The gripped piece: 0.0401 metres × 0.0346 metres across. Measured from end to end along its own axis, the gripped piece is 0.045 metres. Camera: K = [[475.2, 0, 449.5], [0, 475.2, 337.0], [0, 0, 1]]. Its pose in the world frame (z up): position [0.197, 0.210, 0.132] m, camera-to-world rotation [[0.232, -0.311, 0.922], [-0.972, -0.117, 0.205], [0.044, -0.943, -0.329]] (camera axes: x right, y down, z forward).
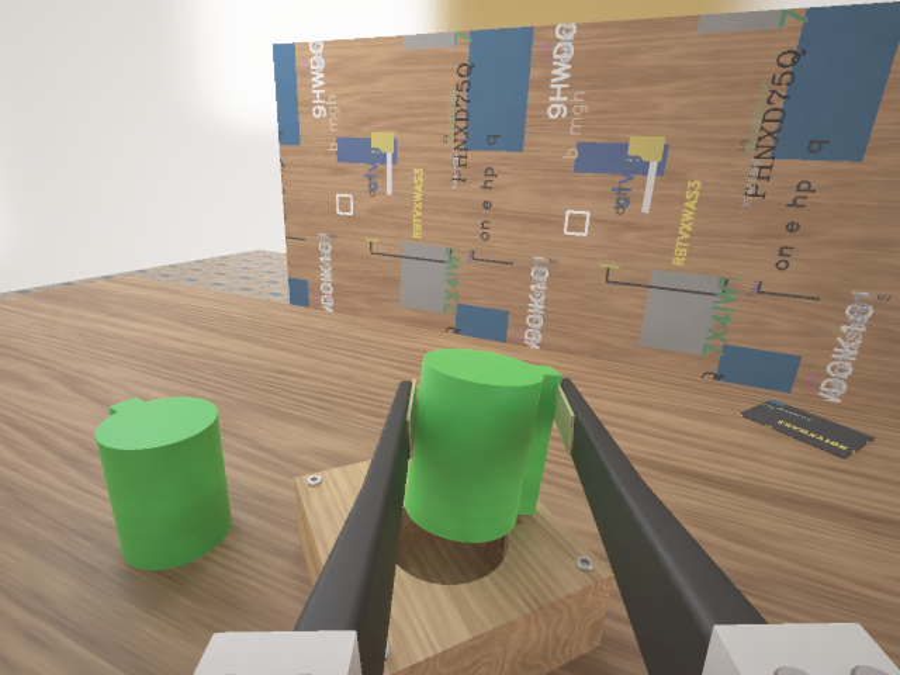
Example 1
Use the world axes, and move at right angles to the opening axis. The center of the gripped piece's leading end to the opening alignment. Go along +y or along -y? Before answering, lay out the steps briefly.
Move right ≈ -3.4 mm, along [0.19, -0.98, 0.00]
Move farther from the camera ≈ -8.6 mm, along [0.98, 0.19, 0.00]
y: -3.4 × -0.98 + -8.6 × 0.19 = 1.7 mm
Answer: +y
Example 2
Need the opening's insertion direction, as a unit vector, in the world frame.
[0.00, 0.00, -1.00]
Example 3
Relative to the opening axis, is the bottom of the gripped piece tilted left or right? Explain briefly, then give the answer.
Bottom at (460, 506)
30 mm back along its center line: (475, 415)
If it were straight, that would be at (465, 419)
The difference has a component of 9.4 px right
At about 3.45 px/mm, that's 9.4 / 3.45 = 2.7 mm
Its top leans asin(2.7 / 30) = 5° that way, so its bottom points left
Answer: left
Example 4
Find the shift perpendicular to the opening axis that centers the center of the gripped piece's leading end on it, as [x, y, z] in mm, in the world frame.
[-9.0, 1.8, 0.0]
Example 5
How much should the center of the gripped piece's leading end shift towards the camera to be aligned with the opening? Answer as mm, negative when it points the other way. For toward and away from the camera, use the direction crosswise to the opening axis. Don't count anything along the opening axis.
+8.6
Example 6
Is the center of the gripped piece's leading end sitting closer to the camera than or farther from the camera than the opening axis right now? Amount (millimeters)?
8.6 mm farther
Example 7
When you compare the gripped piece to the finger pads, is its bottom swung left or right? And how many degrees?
9° left
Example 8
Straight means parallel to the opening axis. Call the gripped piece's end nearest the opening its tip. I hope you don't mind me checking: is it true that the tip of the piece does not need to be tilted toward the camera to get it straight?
Yes
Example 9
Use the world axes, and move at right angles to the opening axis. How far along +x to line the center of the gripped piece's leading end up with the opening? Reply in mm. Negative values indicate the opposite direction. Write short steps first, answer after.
Move right ≈ -3.4 mm, along [0.19, -0.98, 0.00]
Move farther from the camera ≈ -8.6 mm, along [0.98, 0.19, 0.00]
x: -3.4 × 0.19 + -8.6 × 0.98 = -9.1 mm
Answer: -9.1
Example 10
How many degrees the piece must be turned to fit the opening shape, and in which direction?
15° counterclockwise
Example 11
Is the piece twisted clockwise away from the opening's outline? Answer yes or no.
Yes
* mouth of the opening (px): (447, 534)
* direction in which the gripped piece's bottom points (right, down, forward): [-0.14, 0.97, 0.22]
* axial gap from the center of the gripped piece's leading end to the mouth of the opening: 3.6 mm
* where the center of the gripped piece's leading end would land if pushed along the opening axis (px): (459, 515)
